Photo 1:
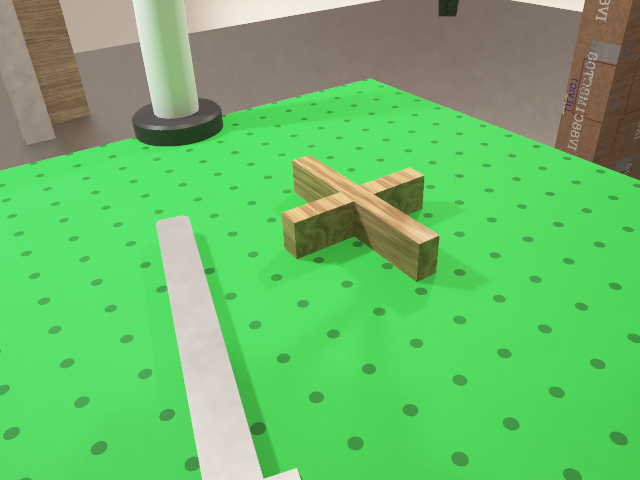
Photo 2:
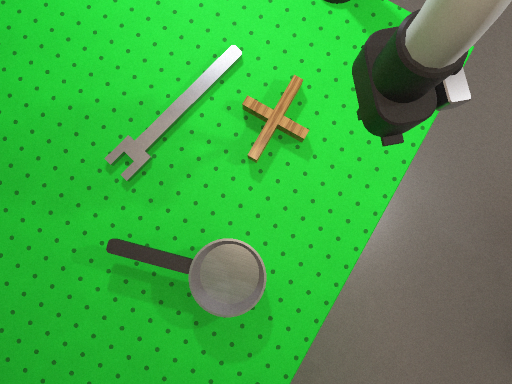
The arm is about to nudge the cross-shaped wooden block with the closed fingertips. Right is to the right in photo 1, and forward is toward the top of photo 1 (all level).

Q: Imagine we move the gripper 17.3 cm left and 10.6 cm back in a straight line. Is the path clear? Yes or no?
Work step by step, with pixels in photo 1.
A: Path of the gripper's tip: [447, 14] to [177, 66]
Height above the table: 12.7 cm to 12.7 cm
Nothing is in the way.
Answer: Yes
